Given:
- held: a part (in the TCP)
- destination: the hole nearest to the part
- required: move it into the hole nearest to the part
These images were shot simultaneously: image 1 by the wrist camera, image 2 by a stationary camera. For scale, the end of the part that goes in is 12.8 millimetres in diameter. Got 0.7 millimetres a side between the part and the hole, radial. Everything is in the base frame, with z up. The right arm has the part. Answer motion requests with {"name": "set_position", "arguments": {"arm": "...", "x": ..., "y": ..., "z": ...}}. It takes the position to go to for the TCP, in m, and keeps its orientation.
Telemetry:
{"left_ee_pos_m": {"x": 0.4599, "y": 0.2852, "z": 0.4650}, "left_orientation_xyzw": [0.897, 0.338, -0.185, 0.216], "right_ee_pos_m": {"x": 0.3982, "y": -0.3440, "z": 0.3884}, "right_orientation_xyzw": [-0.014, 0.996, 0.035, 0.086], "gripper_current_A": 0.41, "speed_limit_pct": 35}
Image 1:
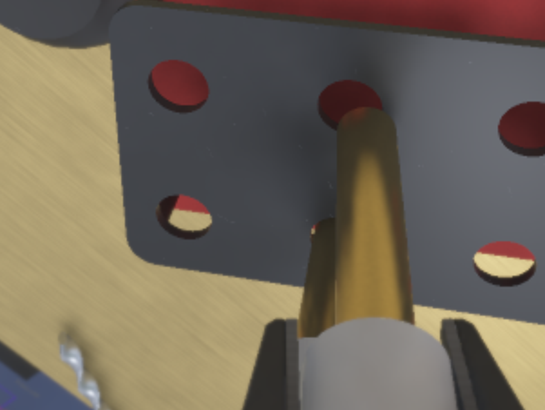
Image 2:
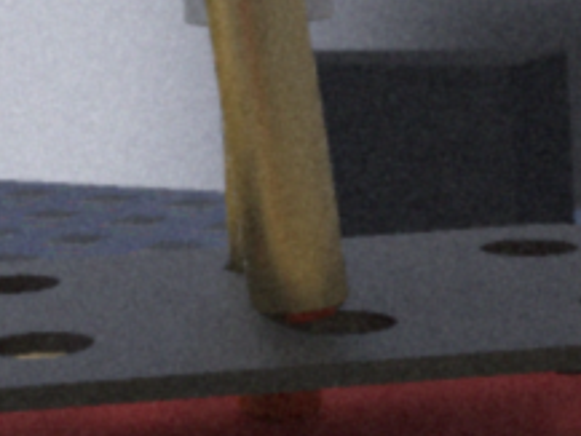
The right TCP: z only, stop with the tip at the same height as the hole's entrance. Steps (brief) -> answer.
Now at {"x": 0.3982, "y": -0.3440, "z": 0.3884}
Move by {"x": 0.0000, "y": 0.0000, "z": -0.0006}
x: 0.3982 + 0.0000 = 0.3982
y: -0.3440 + 0.0000 = -0.3440
z: 0.3884 - 0.0006 = 0.3878
Answer: {"name": "set_position", "arguments": {"arm": "right", "x": 0.3982, "y": -0.3440, "z": 0.3878}}
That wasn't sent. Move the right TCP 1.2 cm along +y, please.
{"name": "set_position", "arguments": {"arm": "right", "x": 0.3982, "y": -0.3320, "z": 0.3884}}
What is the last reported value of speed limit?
35%
